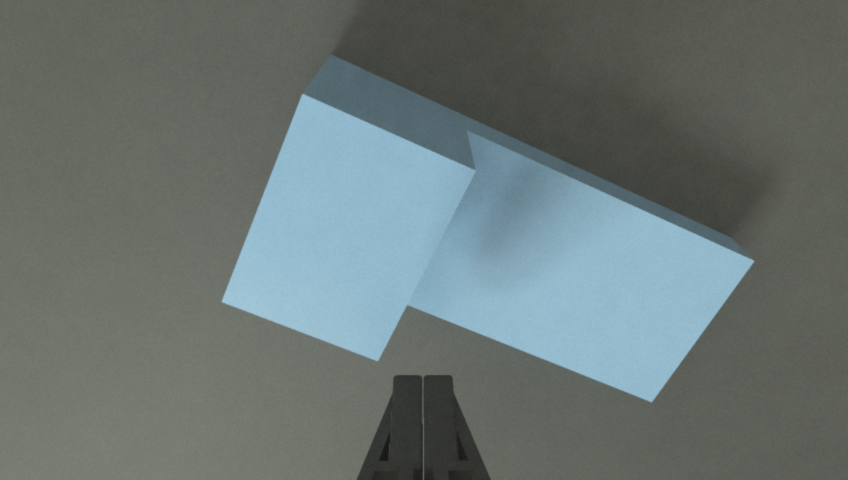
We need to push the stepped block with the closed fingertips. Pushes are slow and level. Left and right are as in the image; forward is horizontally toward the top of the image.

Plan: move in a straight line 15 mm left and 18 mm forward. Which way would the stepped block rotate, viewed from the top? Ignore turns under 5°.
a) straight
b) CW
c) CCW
b
